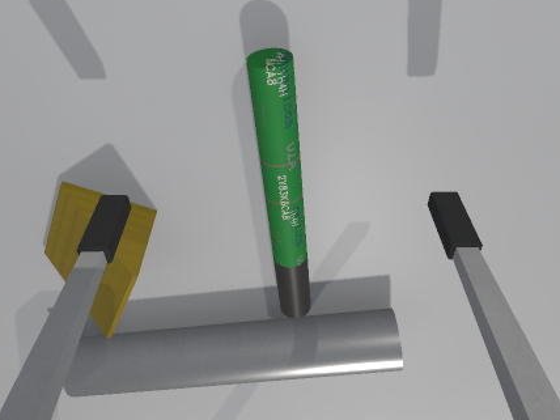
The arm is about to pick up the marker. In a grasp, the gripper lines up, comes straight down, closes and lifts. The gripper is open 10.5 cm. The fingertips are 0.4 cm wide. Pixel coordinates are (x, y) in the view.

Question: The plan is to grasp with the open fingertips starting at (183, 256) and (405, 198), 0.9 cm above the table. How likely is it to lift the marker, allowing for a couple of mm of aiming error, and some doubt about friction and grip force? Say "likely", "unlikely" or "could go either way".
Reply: could go either way
